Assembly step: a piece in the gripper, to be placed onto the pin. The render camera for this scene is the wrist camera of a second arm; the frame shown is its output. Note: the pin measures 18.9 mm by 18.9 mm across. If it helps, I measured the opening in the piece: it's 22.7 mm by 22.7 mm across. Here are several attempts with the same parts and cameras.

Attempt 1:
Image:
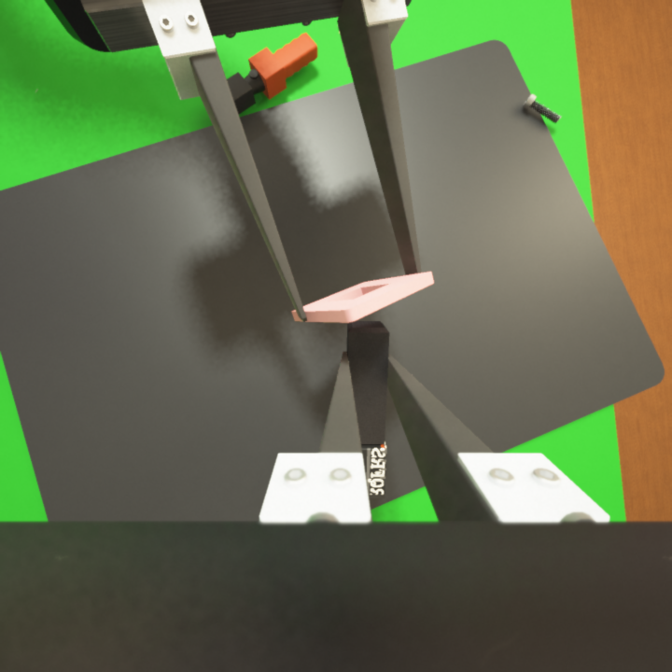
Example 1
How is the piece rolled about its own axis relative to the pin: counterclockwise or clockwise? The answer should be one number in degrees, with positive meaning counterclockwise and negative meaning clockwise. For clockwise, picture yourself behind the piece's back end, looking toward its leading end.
34
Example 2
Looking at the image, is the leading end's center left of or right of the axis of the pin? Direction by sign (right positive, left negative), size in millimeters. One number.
-3
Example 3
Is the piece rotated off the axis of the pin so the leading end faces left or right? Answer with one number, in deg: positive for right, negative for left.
17
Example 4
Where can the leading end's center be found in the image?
(360, 303)
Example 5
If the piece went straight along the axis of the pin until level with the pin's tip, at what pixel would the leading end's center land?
(360, 323)
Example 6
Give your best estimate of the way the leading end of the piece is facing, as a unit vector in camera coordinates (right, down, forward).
[0.30, 0.92, 0.25]
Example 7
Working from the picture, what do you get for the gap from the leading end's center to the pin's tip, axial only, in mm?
10 mm

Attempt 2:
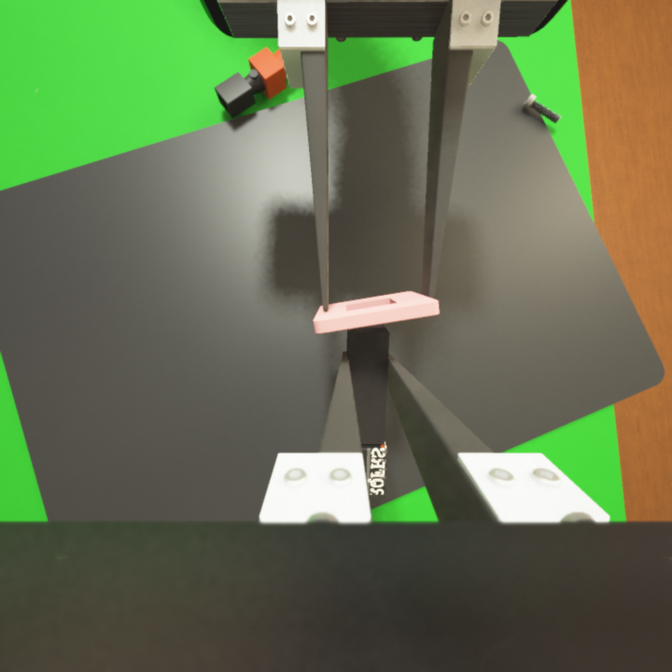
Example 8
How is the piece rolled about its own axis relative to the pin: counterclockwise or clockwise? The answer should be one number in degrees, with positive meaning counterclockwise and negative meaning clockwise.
-1
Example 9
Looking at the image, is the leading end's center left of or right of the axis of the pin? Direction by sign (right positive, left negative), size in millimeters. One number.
2
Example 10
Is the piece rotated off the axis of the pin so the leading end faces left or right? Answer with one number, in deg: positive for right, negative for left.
10
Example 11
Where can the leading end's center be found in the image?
(371, 314)
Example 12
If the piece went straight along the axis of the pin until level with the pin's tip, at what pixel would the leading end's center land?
(370, 324)
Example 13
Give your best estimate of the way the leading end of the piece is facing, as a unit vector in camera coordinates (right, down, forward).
[0.16, 0.96, 0.22]
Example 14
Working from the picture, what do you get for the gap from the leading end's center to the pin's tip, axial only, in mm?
5 mm

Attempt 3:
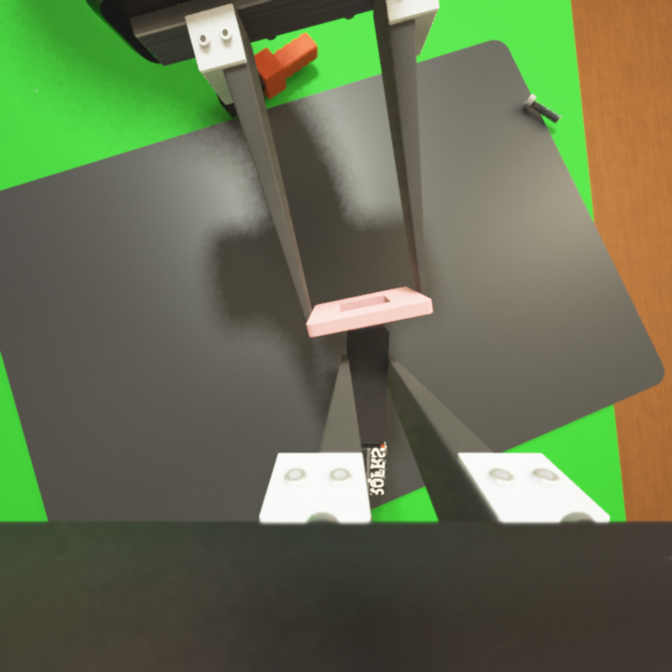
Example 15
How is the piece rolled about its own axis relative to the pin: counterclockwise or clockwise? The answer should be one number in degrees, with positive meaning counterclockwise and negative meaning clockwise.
-1
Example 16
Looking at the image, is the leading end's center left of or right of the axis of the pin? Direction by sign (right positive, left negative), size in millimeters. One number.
-1
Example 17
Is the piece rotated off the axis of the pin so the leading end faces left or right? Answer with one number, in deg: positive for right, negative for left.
12
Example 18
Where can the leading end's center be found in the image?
(365, 313)
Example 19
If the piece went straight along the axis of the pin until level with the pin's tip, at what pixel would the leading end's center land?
(365, 325)
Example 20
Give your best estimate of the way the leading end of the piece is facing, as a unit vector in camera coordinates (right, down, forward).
[0.20, 0.95, 0.25]
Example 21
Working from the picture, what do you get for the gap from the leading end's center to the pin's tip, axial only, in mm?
5 mm

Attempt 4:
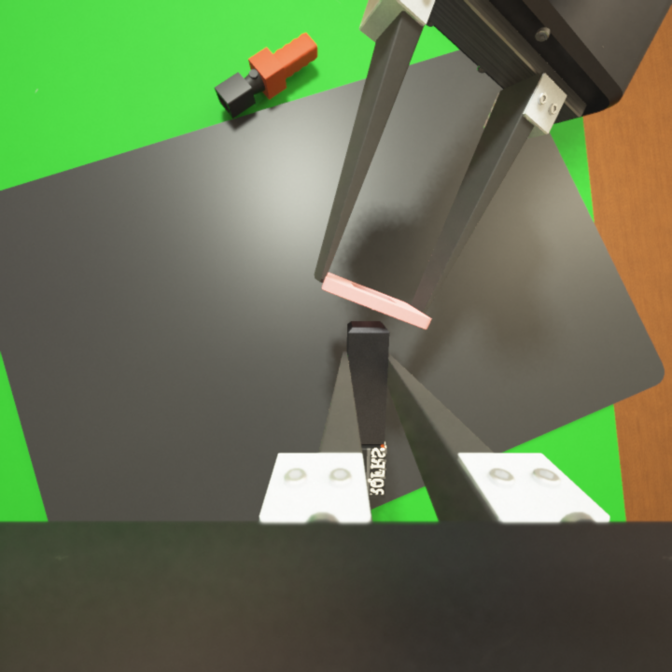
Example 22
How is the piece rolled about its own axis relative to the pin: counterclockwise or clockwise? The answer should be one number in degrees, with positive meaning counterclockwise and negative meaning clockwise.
1
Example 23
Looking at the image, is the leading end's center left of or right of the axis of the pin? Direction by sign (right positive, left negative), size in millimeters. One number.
1
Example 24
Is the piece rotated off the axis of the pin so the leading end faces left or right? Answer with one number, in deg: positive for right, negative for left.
-21
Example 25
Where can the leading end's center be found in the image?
(368, 302)
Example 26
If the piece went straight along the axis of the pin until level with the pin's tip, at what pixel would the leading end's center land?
(368, 319)
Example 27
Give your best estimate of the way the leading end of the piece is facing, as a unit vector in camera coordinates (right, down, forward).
[-0.36, 0.90, 0.23]
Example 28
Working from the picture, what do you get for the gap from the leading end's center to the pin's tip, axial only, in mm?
9 mm

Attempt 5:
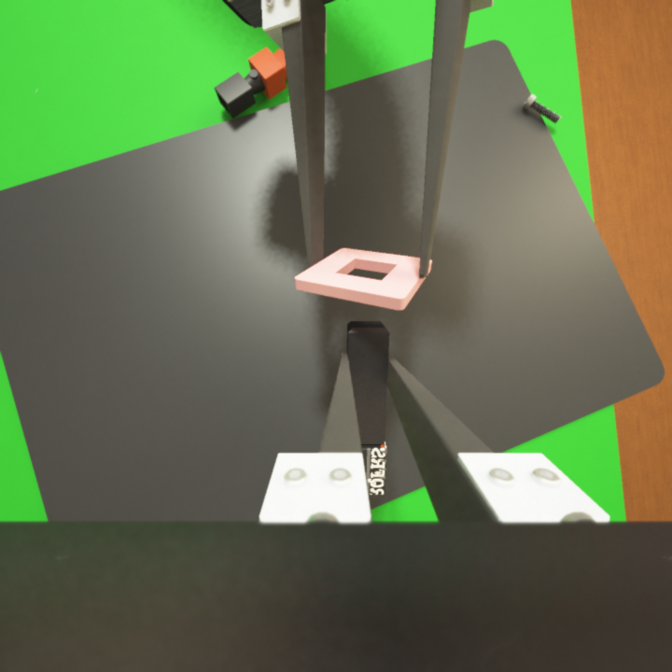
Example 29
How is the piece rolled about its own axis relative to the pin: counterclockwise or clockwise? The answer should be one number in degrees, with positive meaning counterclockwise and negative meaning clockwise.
-27
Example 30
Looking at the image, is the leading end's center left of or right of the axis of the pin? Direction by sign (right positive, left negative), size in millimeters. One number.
-1
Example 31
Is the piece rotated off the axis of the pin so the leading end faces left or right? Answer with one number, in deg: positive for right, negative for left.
-1
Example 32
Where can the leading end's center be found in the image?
(366, 279)
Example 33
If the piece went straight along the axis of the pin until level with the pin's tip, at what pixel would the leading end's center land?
(365, 322)
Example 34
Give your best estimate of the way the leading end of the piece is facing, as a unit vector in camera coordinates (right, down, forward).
[0.02, 0.84, 0.54]
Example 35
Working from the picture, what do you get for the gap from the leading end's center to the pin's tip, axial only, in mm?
21 mm

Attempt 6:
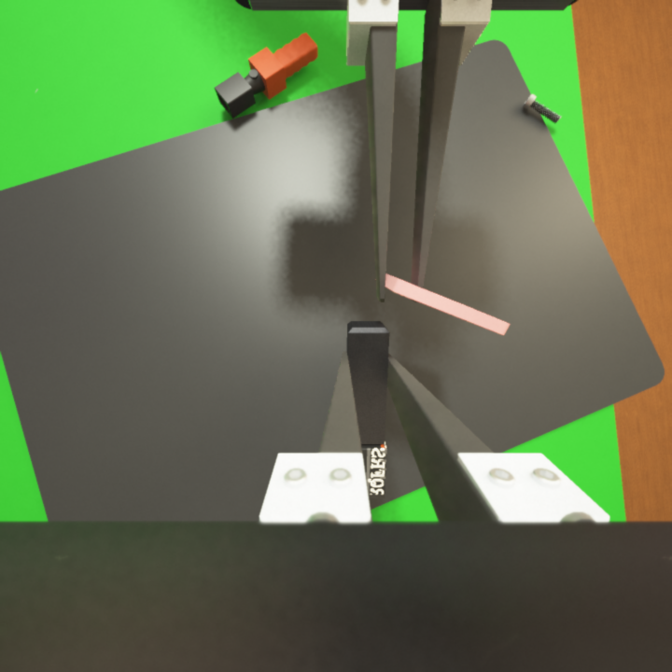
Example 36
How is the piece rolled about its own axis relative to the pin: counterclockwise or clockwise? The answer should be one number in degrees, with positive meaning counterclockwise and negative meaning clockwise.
1
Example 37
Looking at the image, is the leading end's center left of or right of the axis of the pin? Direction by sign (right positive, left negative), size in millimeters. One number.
29
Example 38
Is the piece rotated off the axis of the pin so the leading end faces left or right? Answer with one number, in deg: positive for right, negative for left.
-21
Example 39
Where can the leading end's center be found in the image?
(430, 304)
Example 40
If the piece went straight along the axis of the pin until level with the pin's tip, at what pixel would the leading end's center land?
(429, 324)
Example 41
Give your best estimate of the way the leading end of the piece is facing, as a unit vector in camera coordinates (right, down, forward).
[-0.36, 0.90, 0.25]
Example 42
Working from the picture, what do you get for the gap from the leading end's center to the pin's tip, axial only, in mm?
10 mm
